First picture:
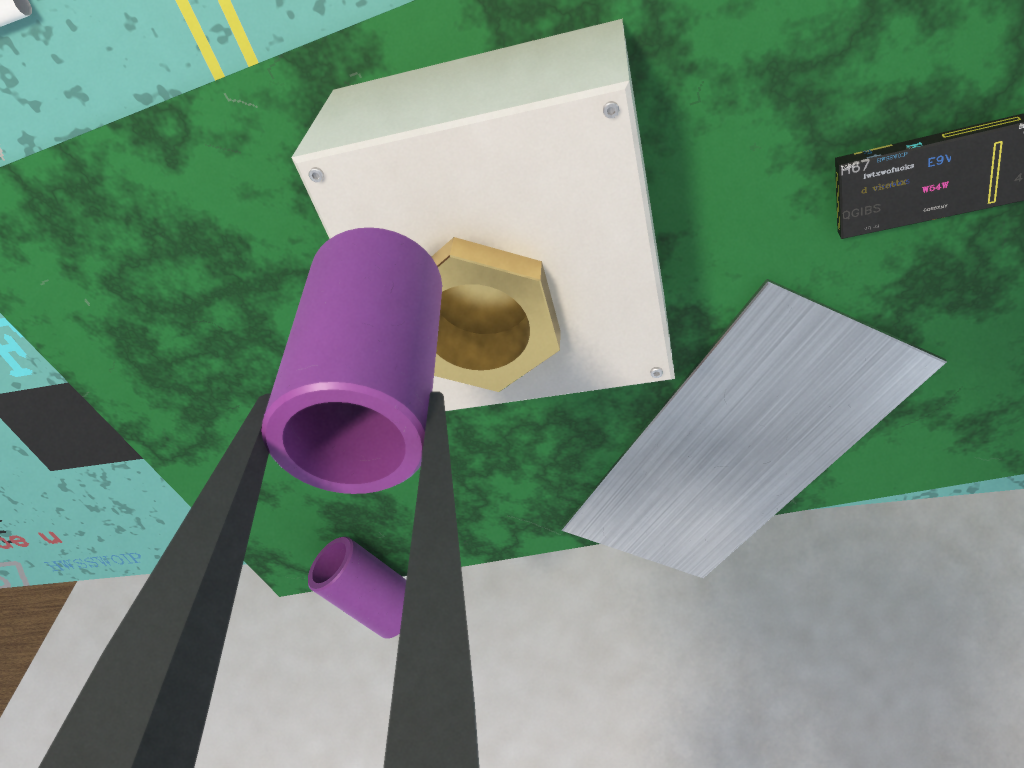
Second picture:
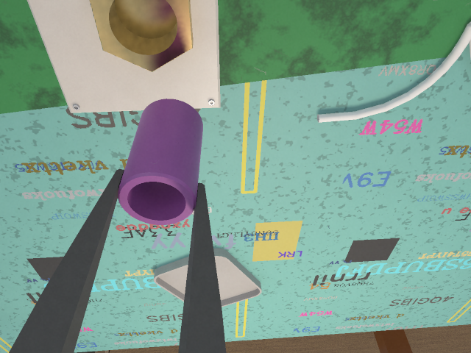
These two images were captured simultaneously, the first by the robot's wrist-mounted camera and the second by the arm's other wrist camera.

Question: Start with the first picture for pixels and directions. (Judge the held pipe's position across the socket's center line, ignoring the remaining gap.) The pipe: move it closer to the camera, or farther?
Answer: Farther

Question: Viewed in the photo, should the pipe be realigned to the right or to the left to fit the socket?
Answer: Right

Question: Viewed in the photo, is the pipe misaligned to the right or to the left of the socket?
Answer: Left

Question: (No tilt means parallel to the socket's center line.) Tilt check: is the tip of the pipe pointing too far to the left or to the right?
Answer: left
